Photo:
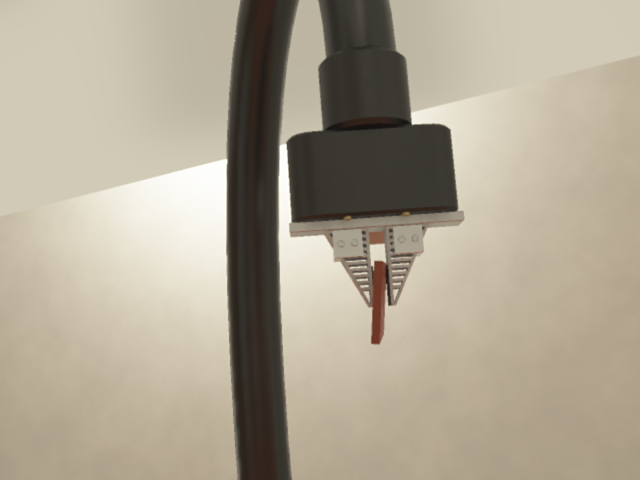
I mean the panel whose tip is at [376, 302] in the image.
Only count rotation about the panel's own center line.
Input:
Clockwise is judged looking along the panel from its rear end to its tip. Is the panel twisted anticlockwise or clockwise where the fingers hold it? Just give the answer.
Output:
Anticlockwise
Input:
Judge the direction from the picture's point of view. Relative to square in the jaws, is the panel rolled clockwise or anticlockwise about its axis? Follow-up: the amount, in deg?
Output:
Clockwise, 7 deg
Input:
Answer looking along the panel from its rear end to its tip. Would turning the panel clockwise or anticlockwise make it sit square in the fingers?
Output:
Clockwise
